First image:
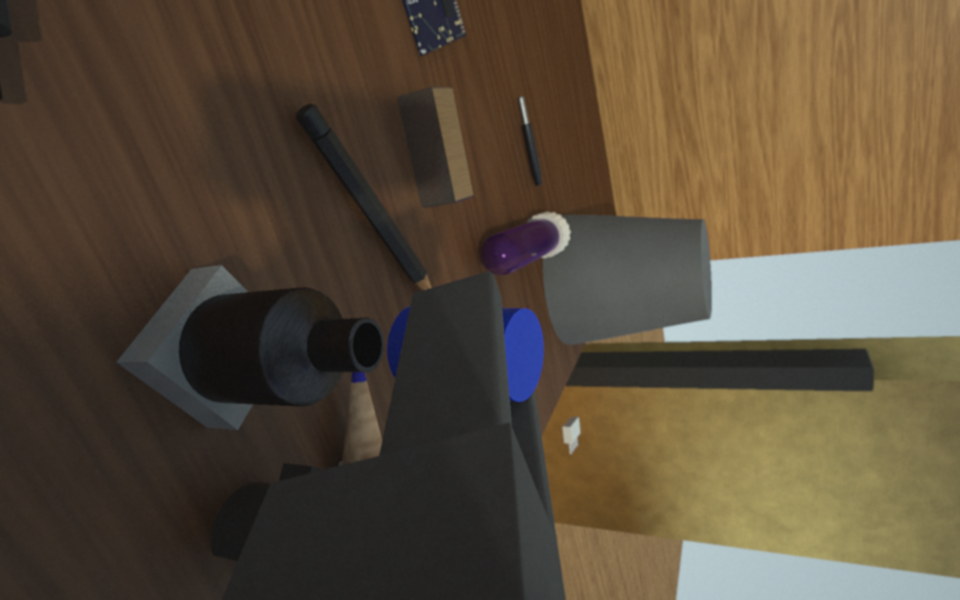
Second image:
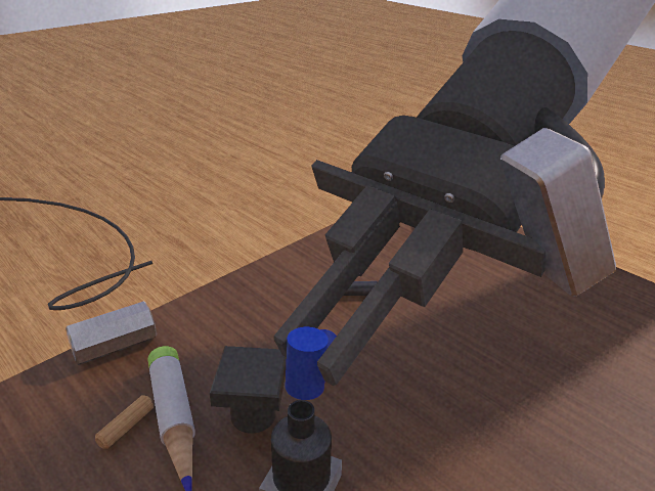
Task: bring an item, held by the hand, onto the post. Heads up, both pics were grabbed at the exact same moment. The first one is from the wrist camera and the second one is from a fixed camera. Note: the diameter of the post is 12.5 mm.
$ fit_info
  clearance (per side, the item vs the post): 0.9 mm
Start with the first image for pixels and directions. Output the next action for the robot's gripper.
Tilt the item's back end 4 deg toward the top of the picture and 4 deg away from the viewer, pivoting on its leading end. Move the item 2 mm away from the viewer. Then slide it straight on.
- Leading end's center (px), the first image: [413, 346]
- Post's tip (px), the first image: [367, 344]
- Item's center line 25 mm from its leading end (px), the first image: [517, 354]
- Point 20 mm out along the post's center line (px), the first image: [443, 343]
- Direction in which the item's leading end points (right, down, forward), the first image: [-0.85, -0.02, 0.52]
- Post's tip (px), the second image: [301, 409]
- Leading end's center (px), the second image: [304, 386]
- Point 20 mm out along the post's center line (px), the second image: [300, 378]
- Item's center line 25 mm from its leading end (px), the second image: [307, 341]
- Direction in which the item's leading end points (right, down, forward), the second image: [-0.07, 0.89, 0.45]
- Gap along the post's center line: 14 mm
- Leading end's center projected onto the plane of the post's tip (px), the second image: [304, 408]
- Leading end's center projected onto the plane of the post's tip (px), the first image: [362, 347]
